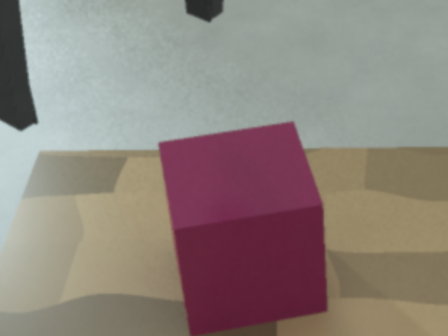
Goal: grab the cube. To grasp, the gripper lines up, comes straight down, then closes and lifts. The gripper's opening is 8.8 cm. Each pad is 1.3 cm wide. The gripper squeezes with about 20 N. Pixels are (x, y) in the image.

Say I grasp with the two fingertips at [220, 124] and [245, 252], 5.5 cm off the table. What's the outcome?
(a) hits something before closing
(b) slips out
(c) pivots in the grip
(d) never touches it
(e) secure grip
e
